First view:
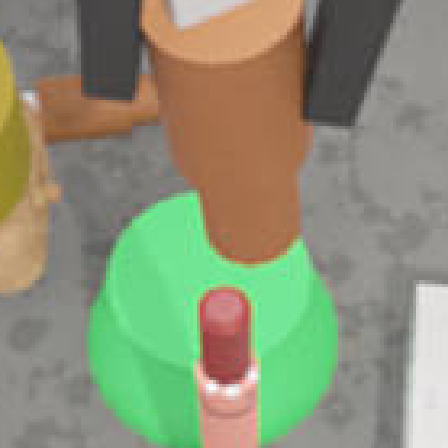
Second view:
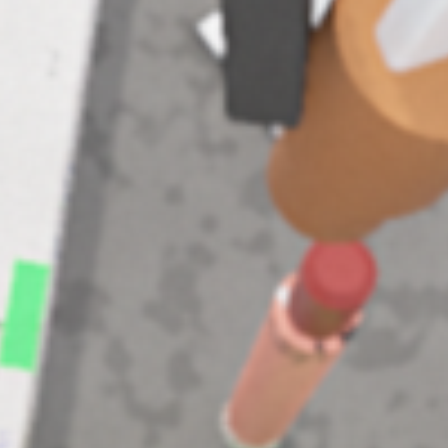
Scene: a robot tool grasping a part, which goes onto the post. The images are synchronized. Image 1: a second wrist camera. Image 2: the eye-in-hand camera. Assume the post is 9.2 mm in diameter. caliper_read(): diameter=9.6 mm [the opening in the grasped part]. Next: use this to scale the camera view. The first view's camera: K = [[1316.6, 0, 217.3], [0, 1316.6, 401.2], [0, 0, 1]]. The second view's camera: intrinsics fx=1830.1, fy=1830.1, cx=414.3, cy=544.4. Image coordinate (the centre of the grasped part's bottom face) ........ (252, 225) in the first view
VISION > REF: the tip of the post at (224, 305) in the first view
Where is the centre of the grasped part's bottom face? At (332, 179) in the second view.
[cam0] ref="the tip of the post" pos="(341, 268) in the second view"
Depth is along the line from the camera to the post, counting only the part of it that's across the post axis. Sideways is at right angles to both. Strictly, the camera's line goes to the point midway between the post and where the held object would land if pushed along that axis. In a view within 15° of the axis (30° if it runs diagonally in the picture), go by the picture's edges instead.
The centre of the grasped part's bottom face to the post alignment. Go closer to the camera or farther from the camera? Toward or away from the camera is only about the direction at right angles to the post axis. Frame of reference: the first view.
farther

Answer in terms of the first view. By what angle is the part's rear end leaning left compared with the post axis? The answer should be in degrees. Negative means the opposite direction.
4

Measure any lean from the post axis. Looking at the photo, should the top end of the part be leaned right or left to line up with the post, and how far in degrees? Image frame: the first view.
Right, 4°

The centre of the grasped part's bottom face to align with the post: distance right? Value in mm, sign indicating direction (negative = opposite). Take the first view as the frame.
-4.6
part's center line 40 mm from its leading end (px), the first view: (225, 35)
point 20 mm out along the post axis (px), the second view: (365, 225)
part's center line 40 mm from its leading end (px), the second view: (430, 52)
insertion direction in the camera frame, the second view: [-0.17, 0.08, 0.98]
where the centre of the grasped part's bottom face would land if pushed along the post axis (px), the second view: (302, 245)
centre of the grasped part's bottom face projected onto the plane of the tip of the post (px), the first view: (253, 318)

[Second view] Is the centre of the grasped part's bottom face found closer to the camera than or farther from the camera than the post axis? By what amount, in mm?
farther, 0.3 mm
